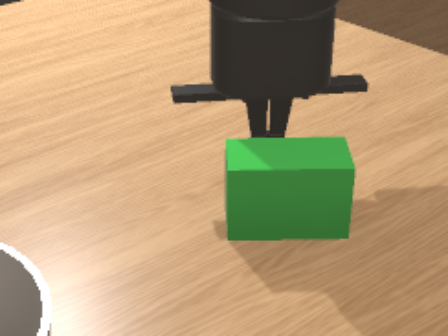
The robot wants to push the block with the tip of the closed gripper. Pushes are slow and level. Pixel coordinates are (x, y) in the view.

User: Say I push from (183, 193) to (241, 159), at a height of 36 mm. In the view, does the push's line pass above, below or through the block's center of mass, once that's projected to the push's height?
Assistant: Above it

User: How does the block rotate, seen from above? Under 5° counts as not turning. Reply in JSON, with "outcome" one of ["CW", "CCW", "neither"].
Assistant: {"outcome": "CW"}
